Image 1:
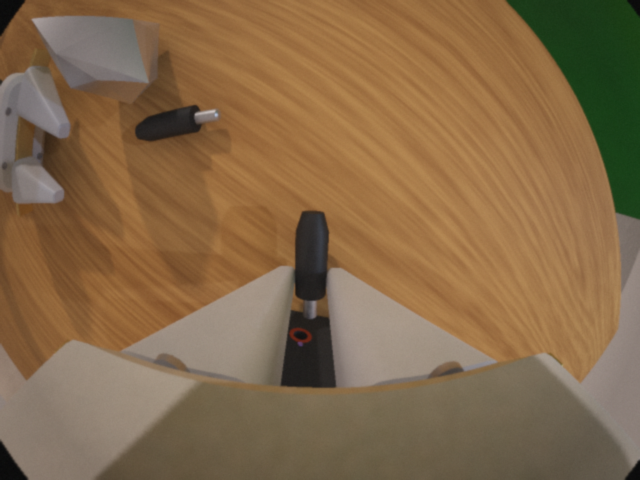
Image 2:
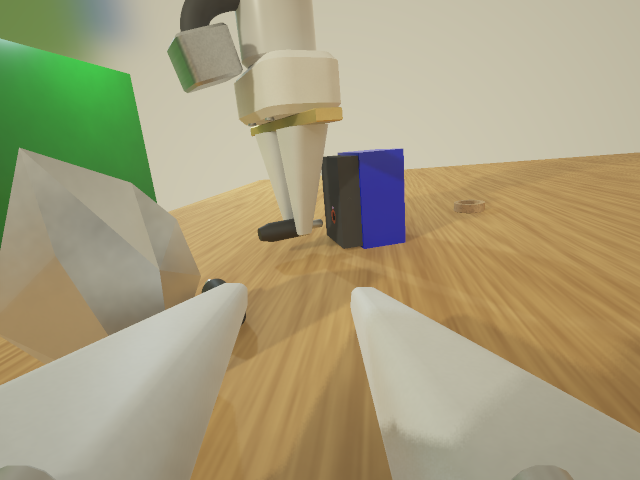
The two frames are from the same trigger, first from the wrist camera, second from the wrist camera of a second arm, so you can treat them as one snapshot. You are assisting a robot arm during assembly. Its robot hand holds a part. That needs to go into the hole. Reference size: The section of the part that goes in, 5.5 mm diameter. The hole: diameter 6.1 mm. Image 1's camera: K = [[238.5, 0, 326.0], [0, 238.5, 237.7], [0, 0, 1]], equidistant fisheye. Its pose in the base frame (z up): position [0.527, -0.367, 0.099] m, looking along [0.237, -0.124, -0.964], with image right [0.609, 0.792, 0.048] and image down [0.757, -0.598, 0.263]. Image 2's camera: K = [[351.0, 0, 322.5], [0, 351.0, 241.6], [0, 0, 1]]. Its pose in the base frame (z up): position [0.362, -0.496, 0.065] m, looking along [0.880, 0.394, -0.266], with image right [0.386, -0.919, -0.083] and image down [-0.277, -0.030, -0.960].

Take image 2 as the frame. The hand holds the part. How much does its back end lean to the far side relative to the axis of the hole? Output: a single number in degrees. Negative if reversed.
-12

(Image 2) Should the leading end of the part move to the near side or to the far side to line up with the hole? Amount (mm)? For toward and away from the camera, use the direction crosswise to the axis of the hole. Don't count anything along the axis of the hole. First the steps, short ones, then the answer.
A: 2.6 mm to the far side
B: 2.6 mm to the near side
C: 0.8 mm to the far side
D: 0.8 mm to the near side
Image 2: tip at [321, 222], hole at [333, 216]
Image 1: tip at [309, 316], hole at [300, 335]
Let g be the gap along the axis, d the offset away from image 2's camera, and s the offset downward in image 2
s ≈ 3.0 mm
In image 2 it looks 8.3 mm out along the axis: 0.96 g + 0.26 d = 8.3
In image 1 it looks 1.5 mm across the axis (right is positive): 0.95 d - 0.33 s = 1.5
Solving: g = 7.9 mm, d = 2.6 mm
=> B

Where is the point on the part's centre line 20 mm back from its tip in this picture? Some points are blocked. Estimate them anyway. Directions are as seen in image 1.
[310, 272]

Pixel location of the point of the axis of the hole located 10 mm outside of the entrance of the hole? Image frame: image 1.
[305, 316]

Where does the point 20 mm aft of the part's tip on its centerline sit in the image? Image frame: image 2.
[294, 228]

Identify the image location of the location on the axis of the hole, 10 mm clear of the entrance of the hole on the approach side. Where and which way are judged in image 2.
[319, 218]

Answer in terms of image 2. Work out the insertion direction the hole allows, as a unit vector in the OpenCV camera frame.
[0.96, -0.15, 0.22]

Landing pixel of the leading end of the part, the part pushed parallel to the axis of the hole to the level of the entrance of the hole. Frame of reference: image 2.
[333, 221]

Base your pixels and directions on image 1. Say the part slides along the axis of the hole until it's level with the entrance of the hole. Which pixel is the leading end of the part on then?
[305, 331]

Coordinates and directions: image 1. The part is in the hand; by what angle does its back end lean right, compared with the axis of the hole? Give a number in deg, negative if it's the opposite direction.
-12

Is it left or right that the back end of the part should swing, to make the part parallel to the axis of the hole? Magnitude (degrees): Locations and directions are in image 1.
12° right
